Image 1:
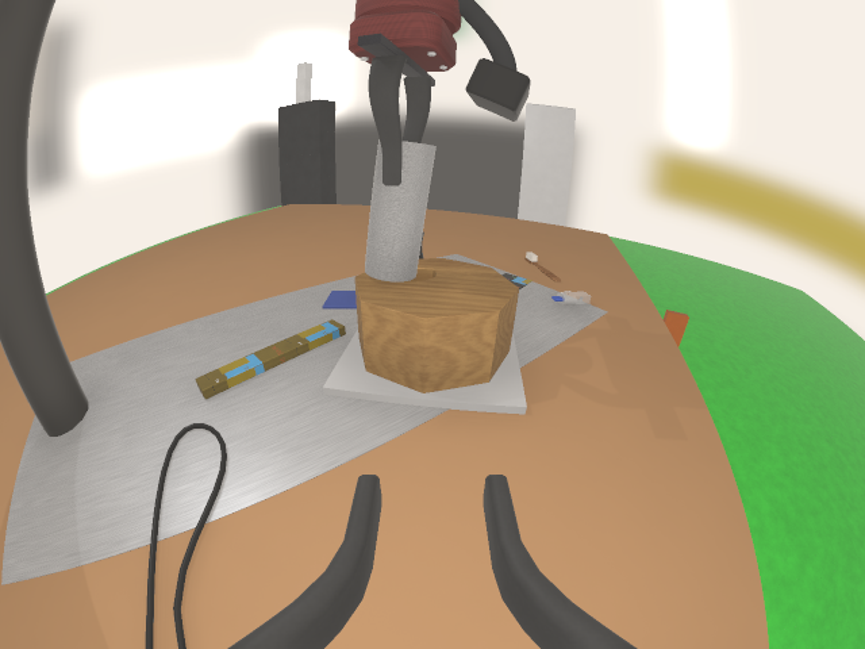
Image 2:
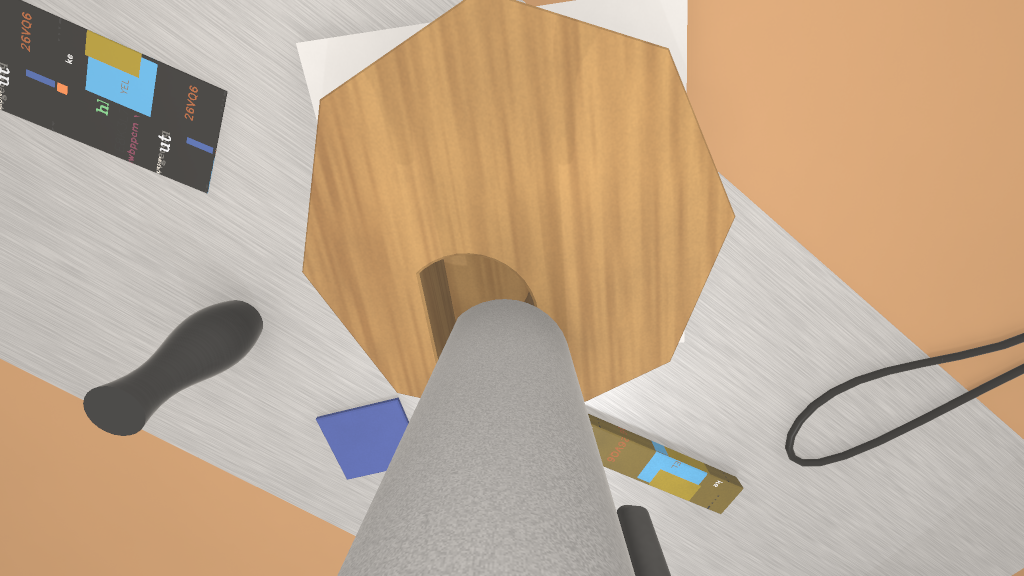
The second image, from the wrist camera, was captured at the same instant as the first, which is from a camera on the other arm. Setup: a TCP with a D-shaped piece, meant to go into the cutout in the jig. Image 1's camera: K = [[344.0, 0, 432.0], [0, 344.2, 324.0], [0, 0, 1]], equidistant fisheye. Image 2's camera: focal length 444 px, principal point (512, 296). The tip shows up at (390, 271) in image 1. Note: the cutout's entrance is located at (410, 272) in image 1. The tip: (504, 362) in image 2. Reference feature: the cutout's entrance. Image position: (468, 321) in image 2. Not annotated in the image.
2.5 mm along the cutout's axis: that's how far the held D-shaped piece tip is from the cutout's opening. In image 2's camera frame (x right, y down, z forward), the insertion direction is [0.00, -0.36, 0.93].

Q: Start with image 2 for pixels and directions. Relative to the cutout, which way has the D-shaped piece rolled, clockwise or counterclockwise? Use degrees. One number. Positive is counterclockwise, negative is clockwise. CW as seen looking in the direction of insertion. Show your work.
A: Across its tip, its midline runs from (454, 369) to (555, 354)
Matched to the cutout, that would run from (454, 367) to (555, 356)
So it's rolled about 2° counterclockwise
=> 2
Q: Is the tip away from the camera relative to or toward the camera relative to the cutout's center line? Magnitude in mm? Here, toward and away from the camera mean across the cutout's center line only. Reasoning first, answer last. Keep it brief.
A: Image 2: tip at (504, 362), cutout at (468, 321)
Image 1: tip at (390, 271), cutout at (410, 272)
Let g be the gap along the axis, d the offset away from image 2's camera, and s the offset to the right in image 2
s ≈ 12.0 mm
In image 2 it looks 9.7 mm out along the axis: 0.42 g + 0.9 d - 0.1 s = 9.7
In image 1 it looks 0.2 mm out along the axis: 0.95 g + 0.13 d - 0.3 s = 0.2
Solving: g = 2.5 mm, d = 10.9 mm
=> 10.9 mm away
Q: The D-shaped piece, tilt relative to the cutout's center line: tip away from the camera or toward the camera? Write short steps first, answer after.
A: Tip at (504, 362)
50 mm back along its center line: (495, 465)
If it were straight, that would be at (500, 490)
The difference has a component of 23.9 px toward the camera
At about 4.11 px/mm, that's 23.9 / 4.11 = 5.8 mm
Its rear end leans asin(5.8 / 50) = 7° that way, so its tip points away from the camera
=> away
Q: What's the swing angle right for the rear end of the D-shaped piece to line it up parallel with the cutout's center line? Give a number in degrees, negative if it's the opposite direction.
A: 2
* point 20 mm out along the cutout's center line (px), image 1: (410, 247)
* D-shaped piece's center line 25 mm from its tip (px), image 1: (394, 239)
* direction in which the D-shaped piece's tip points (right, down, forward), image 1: [-0.15, 0.87, 0.47]
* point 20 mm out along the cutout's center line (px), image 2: (461, 353)
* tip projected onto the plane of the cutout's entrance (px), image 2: (504, 358)
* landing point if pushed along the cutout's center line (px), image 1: (390, 275)
